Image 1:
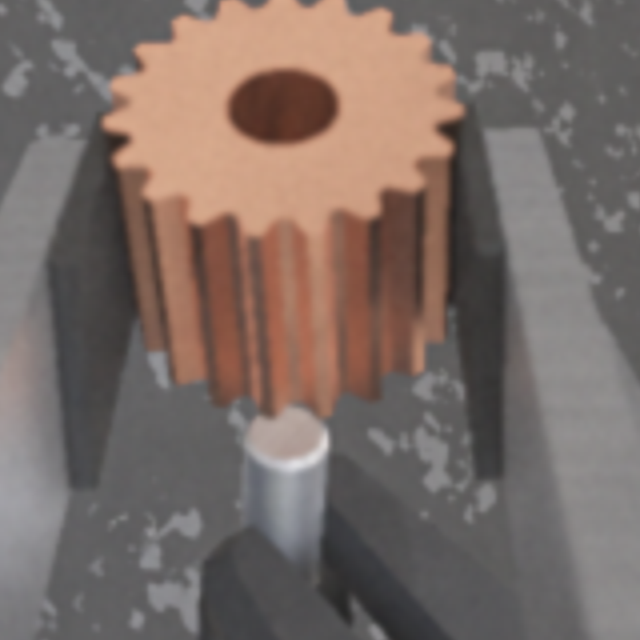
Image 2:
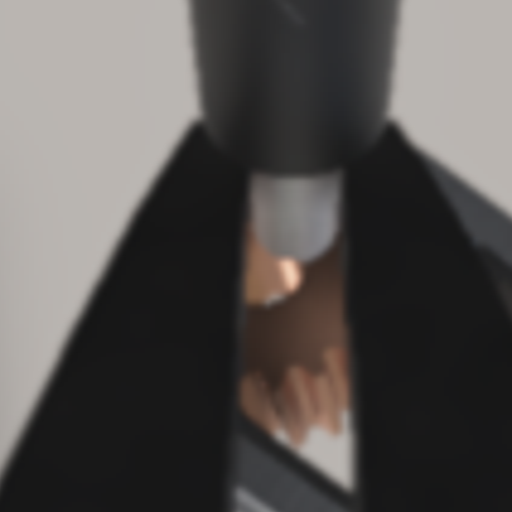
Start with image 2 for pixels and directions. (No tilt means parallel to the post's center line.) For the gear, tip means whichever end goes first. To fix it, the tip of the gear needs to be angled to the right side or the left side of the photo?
It needs to be angled to the right side.
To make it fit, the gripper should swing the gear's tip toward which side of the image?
Right
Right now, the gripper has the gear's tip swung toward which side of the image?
Left
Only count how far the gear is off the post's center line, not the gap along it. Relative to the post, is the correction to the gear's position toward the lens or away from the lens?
Toward the lens
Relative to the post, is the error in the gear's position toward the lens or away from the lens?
Away from the lens
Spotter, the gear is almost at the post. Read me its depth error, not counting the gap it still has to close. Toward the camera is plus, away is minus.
-2.3 mm
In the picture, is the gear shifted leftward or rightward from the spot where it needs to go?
It's shifted leftward.
